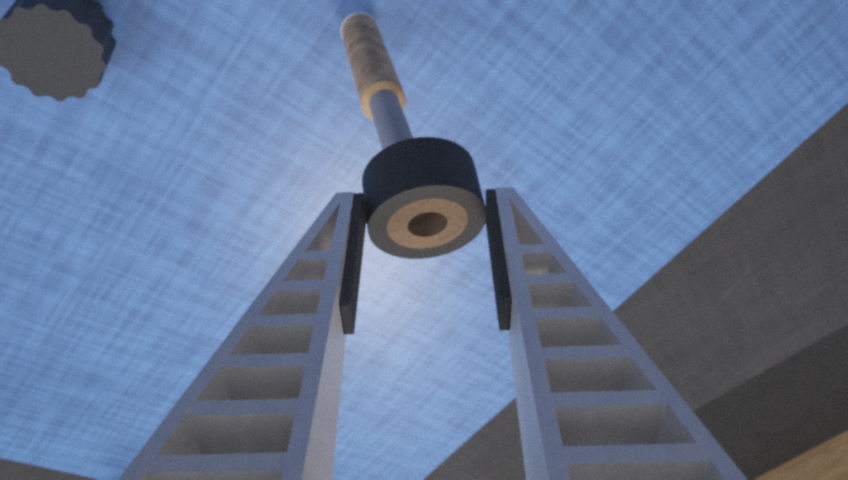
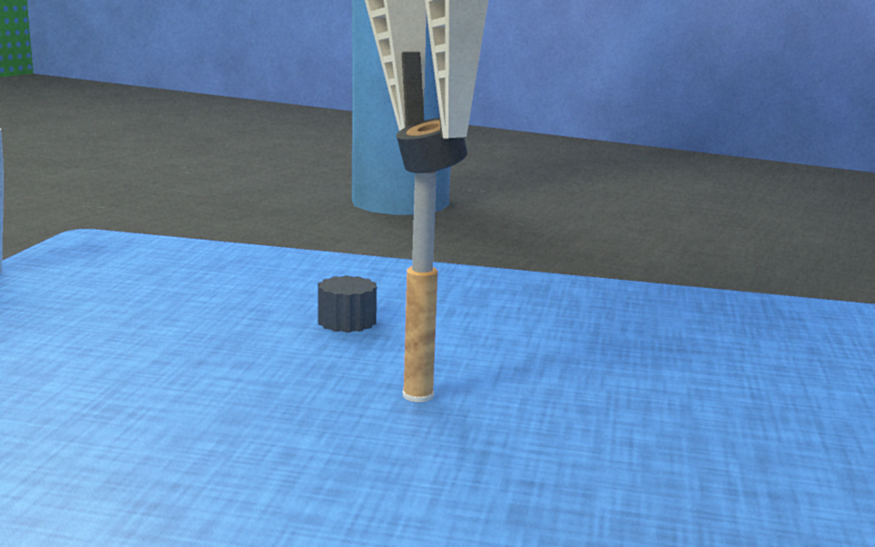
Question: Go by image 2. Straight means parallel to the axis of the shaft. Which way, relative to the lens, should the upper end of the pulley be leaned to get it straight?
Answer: Away from the lens
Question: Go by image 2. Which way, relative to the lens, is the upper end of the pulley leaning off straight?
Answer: Toward the lens
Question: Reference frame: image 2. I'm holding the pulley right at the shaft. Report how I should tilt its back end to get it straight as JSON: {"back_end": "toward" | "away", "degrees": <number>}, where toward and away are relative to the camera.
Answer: {"back_end": "away", "degrees": 5.1}
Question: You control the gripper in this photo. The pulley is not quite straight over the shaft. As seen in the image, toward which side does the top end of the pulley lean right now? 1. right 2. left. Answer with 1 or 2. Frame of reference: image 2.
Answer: 2
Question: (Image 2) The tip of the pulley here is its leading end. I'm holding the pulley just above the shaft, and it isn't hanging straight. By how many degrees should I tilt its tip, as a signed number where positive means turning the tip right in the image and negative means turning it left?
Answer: -15.5°
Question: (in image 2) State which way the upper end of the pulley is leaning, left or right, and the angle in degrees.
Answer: Left, 15.5 degrees
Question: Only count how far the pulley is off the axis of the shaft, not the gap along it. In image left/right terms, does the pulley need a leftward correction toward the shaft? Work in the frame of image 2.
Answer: Yes
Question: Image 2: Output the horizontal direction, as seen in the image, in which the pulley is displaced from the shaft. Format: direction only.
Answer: right
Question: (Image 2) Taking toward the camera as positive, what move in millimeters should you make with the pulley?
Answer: 1 mm
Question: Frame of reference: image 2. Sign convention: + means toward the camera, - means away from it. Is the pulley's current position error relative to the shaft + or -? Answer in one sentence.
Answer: The error is -.
